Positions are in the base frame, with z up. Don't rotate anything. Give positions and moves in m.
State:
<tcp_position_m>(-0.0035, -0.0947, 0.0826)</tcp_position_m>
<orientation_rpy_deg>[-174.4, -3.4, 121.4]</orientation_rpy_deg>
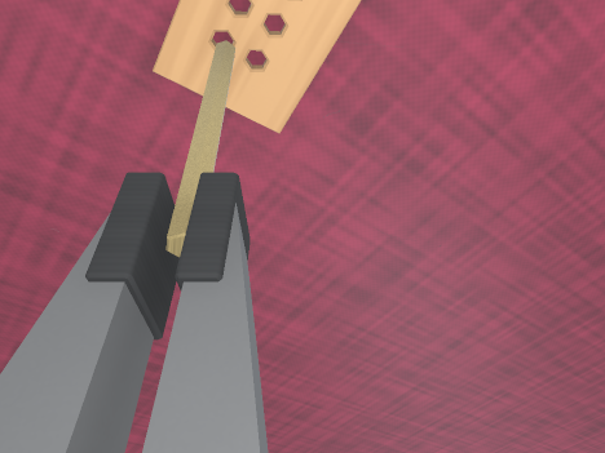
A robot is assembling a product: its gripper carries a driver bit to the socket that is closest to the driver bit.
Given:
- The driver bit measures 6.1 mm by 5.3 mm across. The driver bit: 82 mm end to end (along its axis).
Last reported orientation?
[-174.4, -3.4, 121.4]
